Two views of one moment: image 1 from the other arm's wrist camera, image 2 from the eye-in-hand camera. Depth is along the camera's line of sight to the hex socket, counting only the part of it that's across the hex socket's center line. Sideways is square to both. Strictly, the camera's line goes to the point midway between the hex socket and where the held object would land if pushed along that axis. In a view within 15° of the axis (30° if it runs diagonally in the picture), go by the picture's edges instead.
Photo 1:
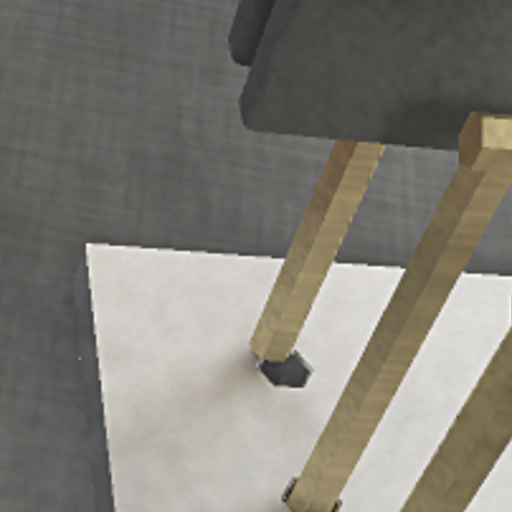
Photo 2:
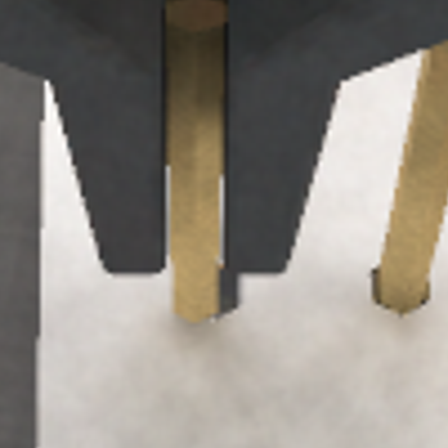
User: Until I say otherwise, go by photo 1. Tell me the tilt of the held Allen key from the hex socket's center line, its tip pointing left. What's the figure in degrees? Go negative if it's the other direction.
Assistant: 0.0

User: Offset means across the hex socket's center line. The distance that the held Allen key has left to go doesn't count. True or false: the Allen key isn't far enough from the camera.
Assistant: False

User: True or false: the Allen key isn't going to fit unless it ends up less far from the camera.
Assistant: True
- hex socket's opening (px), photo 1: (284, 367)
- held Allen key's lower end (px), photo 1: (269, 348)
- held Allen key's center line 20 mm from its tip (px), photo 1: (338, 194)
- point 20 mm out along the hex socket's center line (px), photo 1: (354, 215)
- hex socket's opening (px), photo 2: (214, 289)
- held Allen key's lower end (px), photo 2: (194, 301)
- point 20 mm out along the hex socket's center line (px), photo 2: (217, 177)
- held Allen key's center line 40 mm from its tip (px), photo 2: (195, 46)
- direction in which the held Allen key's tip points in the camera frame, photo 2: [0.01, 0.51, 0.86]
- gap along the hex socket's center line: 0.7 mm
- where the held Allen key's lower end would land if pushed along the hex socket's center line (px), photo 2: (194, 305)
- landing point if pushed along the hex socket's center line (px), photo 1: (267, 353)

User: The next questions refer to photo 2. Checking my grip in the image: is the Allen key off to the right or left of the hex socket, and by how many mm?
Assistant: Left, 1.6 mm

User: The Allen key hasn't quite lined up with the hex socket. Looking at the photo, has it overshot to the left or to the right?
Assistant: It has overshot to the left.
